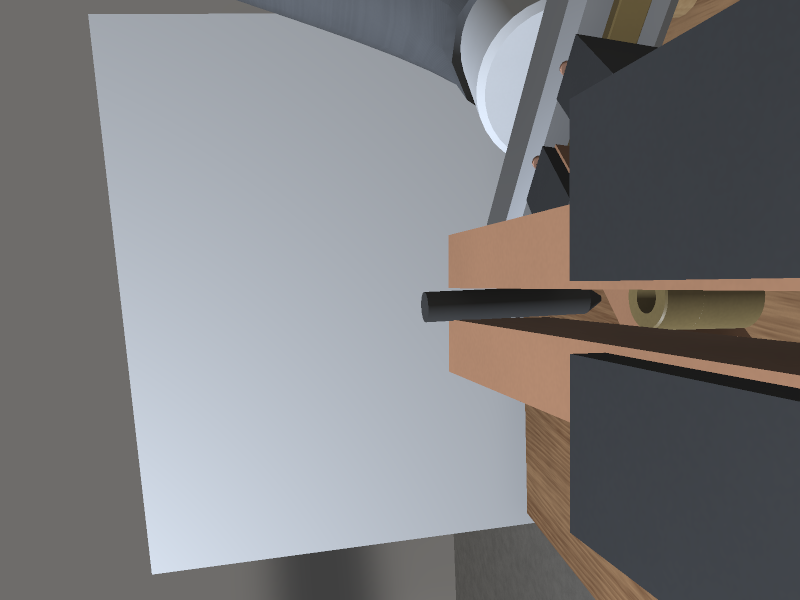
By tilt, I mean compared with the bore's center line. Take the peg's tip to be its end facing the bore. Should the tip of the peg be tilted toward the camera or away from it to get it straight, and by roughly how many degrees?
Away from the camera, 1.6°
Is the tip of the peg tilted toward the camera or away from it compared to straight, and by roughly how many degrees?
Toward the camera, 1.6°
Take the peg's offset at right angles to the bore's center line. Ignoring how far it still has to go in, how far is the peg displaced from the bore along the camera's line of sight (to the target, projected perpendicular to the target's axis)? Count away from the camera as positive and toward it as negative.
+2 mm
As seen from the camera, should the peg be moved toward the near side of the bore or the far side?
near
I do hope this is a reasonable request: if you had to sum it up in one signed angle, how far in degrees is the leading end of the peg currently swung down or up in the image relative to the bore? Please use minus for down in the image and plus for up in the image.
+1.9°
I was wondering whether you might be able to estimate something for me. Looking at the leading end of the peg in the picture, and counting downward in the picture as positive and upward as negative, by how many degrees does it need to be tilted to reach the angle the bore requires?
+1.9°
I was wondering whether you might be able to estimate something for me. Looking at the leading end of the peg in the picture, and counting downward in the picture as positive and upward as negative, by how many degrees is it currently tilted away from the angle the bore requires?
-1.9°
